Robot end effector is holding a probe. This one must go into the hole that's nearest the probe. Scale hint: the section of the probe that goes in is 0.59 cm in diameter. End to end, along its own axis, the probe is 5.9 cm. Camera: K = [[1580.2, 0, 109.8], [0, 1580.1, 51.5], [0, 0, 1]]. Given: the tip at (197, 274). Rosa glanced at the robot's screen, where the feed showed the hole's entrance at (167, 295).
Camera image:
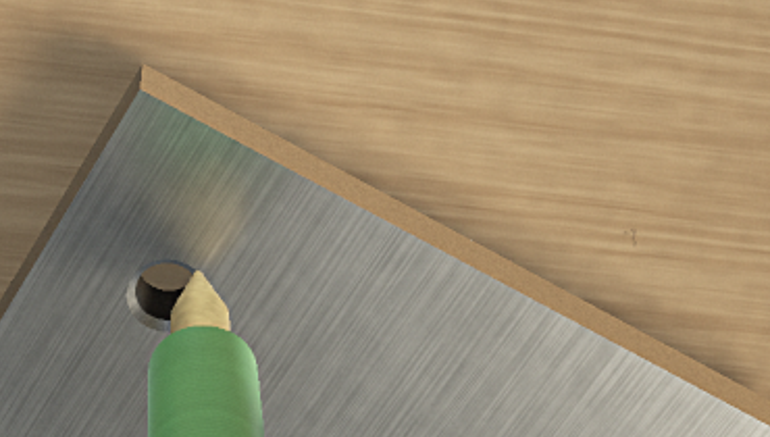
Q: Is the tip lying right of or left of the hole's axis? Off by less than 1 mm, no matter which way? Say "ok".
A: Right
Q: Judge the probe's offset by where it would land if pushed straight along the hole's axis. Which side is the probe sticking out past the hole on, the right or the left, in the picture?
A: right
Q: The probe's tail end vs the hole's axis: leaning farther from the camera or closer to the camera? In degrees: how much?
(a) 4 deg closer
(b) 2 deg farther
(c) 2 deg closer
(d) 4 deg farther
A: b
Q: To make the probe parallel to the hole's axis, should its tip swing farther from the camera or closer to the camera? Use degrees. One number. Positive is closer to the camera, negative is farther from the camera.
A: -2
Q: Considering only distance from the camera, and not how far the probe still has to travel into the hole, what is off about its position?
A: It is too close to the camera
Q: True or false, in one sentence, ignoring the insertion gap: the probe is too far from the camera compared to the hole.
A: False, it is not too far from the camera.
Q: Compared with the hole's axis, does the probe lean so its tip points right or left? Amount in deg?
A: 1 deg left
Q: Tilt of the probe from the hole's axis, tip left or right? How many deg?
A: 1 deg left
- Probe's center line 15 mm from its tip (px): (201, 350)
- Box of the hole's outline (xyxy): [135, 267, 199, 324]
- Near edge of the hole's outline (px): (167, 267)
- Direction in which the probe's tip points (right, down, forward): [0.03, -0.36, 0.93]
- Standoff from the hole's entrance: 1 mm
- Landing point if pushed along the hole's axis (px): (197, 268)
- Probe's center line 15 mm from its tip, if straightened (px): (197, 346)
